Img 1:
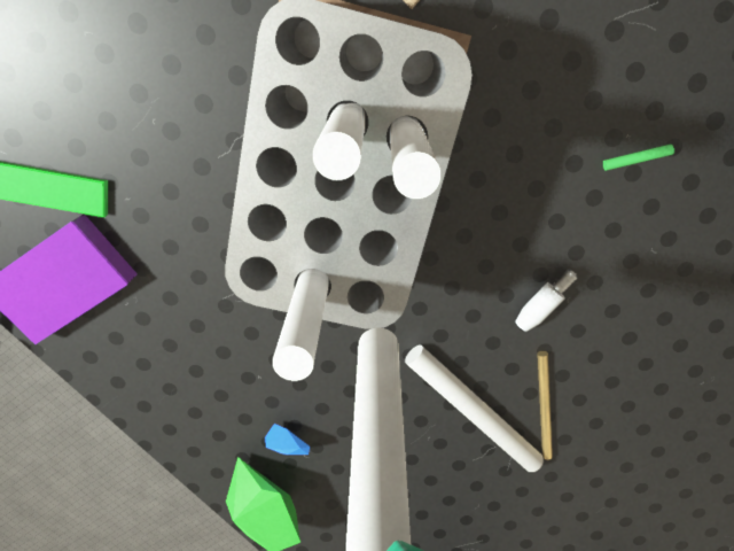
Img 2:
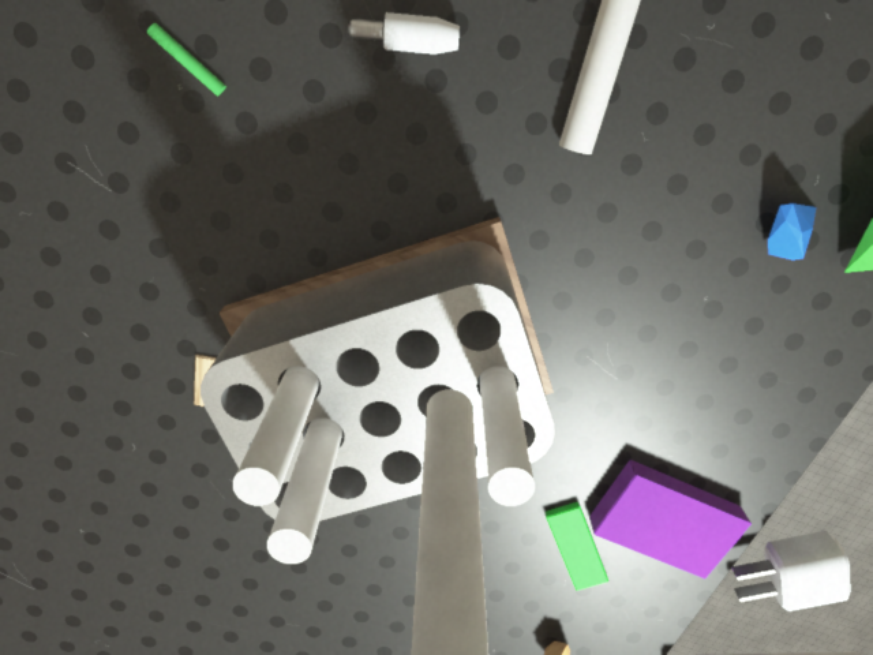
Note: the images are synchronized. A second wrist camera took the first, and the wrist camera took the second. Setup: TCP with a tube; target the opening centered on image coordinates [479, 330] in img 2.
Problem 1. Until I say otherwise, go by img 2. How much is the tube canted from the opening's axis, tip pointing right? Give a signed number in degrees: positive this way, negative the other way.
0
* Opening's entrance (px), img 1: [365, 297]
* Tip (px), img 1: [378, 343]
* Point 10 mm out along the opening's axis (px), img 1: [365, 310]
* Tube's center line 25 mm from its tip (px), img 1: [378, 397]
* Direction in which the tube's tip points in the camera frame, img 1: [0.00, -0.41, 0.91]
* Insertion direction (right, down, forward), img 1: [0.00, -0.41, 0.91]
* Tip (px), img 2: [450, 407]
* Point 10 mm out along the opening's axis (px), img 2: [480, 345]
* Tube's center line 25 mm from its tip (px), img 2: [450, 471]
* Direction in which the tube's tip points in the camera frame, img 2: [0.00, -0.41, 0.91]
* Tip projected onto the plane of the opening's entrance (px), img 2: [450, 330]
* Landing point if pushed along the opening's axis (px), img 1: [378, 278]
